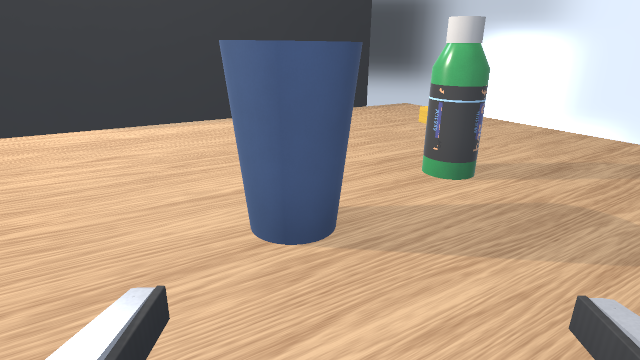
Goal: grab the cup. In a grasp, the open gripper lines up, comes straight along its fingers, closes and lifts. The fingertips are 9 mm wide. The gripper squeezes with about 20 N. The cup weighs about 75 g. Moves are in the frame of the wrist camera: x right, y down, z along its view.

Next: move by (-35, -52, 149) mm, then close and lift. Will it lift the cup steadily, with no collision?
Yes

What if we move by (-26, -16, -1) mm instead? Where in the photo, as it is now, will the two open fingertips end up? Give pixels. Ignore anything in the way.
(51, 230) and (457, 238)

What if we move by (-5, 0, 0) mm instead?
(146, 301) and (549, 311)

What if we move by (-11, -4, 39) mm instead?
(182, 253) and (460, 259)

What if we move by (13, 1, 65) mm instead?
(266, 252) and (498, 257)

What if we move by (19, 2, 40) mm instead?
(272, 269) and (550, 276)

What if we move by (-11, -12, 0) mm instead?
(119, 247) and (522, 256)
